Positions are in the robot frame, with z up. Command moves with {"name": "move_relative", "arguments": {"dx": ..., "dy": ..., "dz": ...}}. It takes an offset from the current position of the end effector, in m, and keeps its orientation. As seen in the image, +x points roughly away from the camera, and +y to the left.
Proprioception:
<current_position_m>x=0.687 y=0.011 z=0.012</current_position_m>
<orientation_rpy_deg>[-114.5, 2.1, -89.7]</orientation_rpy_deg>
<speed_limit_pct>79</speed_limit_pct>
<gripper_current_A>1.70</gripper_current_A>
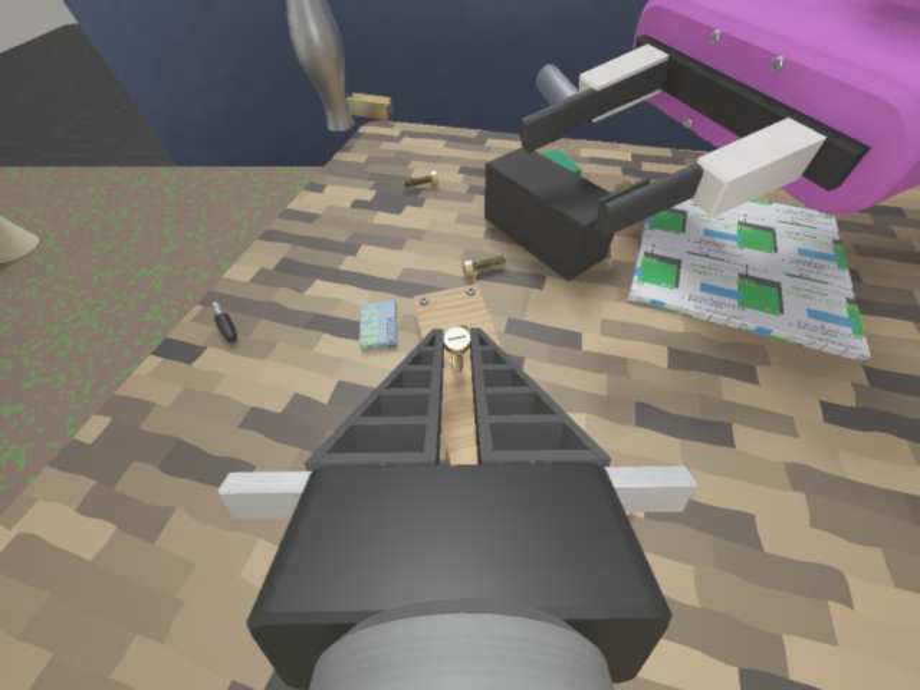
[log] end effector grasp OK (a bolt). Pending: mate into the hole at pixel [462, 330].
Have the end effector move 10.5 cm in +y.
{"name": "move_relative", "arguments": {"dx": 0.000, "dy": 0.105, "dz": 0.000}}
